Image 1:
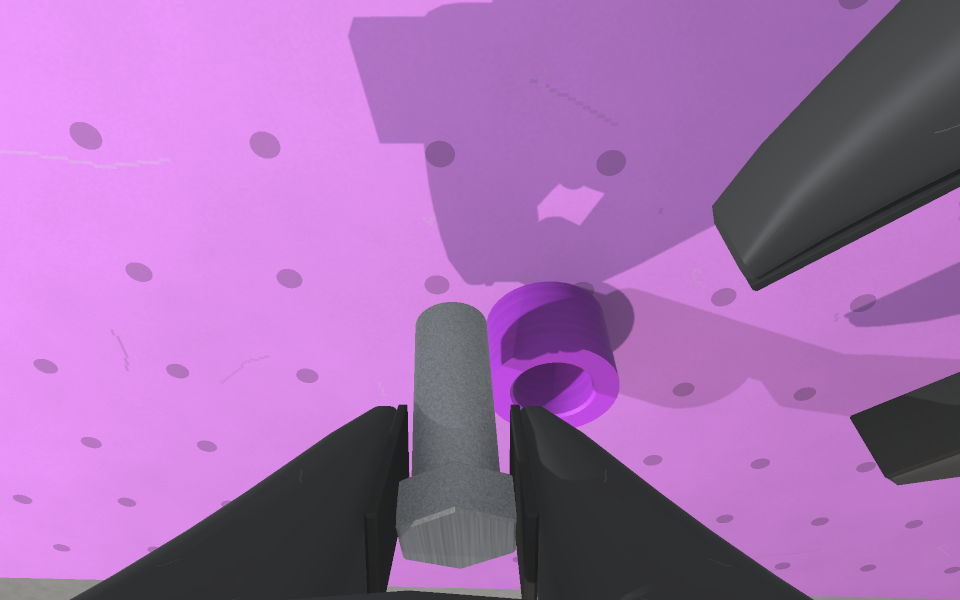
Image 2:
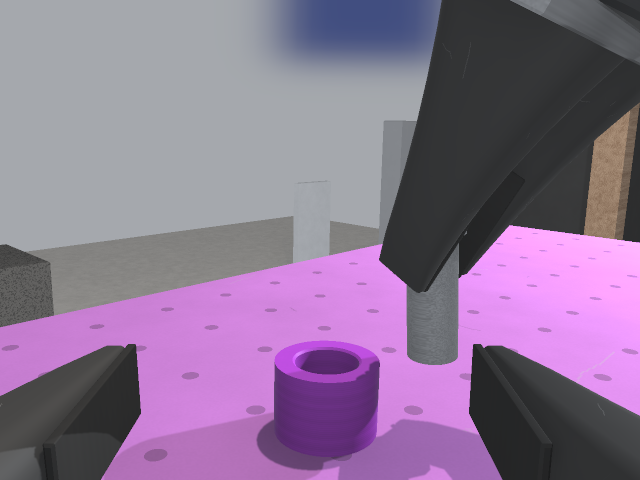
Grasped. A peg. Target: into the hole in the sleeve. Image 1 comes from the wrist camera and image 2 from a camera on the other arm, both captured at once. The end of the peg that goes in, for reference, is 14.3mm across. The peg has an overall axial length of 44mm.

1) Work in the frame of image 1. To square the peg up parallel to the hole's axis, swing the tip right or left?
Right
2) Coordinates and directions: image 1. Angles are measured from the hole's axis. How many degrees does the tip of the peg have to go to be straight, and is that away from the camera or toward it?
2°, away from the camera
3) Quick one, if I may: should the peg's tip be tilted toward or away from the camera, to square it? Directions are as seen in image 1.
Away
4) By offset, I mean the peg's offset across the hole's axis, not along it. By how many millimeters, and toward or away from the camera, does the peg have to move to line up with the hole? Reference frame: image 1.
22.3 mm away from the camera.
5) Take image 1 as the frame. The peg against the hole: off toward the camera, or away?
toward the camera
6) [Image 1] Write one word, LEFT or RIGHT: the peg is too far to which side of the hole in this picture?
LEFT
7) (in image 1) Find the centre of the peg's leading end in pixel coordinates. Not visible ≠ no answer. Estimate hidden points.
(451, 327)
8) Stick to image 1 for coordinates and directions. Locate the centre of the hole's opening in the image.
(553, 391)
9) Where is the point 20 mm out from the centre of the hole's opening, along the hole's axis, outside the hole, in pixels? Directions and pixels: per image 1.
(562, 470)
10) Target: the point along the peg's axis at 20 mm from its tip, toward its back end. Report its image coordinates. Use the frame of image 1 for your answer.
(453, 410)
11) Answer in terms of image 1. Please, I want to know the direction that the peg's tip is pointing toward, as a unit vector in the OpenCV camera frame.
[-0.05, -0.69, 0.72]
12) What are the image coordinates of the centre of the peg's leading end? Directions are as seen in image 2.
(432, 354)
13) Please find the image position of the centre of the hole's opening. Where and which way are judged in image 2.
(327, 359)
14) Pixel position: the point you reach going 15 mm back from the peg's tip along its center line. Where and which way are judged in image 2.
(432, 304)
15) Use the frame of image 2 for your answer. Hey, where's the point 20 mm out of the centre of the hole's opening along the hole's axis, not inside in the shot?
(328, 290)
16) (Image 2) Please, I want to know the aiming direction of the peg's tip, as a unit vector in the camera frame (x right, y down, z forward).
[0.04, 0.98, 0.20]
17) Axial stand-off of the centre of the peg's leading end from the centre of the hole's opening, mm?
0.6 mm
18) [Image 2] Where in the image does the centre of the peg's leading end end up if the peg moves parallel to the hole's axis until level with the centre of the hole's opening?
(432, 356)
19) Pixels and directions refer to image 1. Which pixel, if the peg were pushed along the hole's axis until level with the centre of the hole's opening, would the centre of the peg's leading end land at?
(451, 325)
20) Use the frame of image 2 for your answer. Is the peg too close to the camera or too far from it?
Too far
